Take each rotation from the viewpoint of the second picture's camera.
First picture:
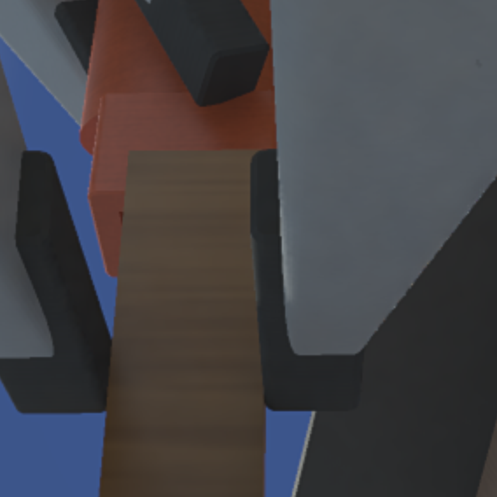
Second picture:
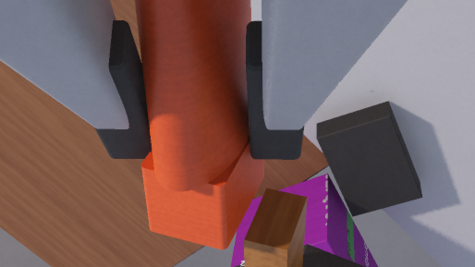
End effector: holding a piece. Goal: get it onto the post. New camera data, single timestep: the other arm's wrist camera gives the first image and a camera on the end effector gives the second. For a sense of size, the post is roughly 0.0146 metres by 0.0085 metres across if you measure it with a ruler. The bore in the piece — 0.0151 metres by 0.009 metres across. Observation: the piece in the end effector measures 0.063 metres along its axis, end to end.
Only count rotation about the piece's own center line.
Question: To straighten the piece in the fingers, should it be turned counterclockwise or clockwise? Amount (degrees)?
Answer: counterclockwise, 19°
